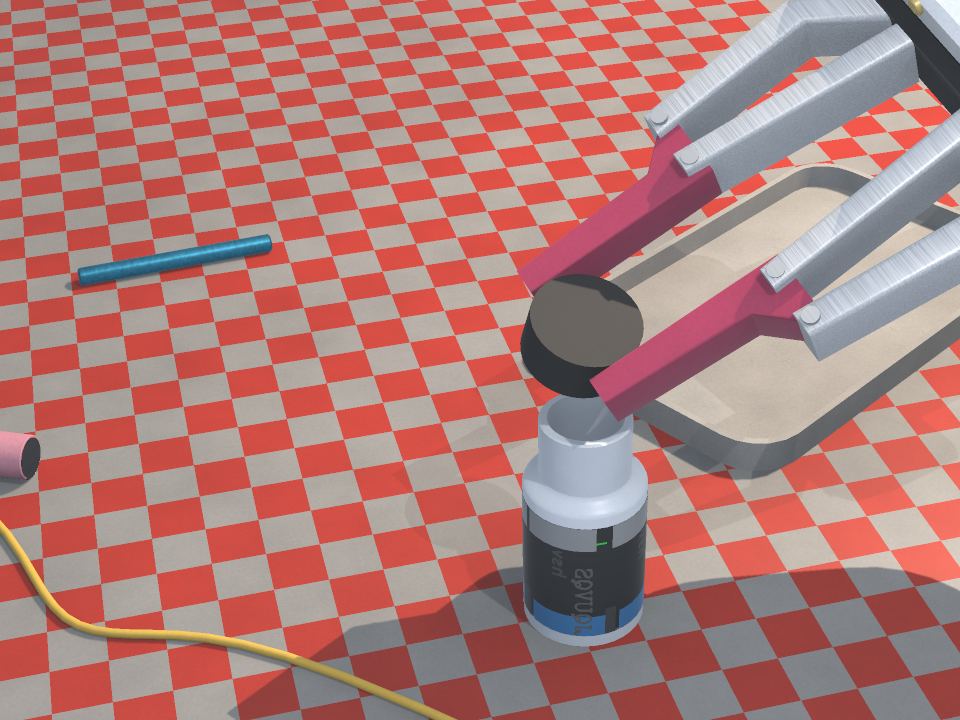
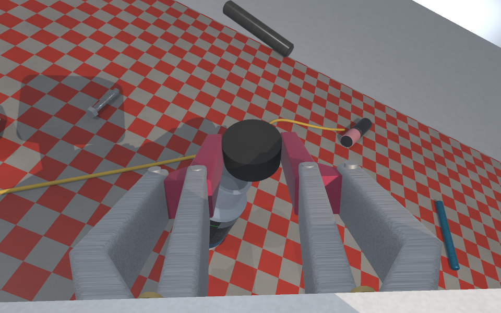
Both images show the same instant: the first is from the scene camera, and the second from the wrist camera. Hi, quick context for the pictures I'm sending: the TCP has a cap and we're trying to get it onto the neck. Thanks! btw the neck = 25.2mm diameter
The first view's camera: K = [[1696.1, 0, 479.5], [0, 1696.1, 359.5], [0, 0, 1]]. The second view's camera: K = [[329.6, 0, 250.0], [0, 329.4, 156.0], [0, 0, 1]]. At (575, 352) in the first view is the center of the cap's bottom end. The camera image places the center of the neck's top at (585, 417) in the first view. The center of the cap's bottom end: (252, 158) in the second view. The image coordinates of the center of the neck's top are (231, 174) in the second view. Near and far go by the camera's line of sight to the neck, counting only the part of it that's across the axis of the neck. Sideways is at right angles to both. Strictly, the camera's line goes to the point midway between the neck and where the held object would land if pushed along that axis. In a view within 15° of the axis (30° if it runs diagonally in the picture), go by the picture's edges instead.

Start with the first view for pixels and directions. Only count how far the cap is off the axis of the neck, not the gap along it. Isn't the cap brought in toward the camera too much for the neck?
No
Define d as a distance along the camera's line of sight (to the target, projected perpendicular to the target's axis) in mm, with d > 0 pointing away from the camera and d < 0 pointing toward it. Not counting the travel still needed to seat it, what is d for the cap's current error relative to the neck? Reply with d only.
5.1
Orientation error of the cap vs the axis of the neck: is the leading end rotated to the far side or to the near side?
Far side
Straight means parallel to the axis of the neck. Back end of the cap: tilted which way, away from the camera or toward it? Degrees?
Toward the camera, 19°
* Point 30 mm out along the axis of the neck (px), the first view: (586, 322)
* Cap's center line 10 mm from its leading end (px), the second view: (251, 146)
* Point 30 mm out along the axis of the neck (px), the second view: (250, 140)
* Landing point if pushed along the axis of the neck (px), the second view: (241, 177)
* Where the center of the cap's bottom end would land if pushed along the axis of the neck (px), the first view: (575, 405)
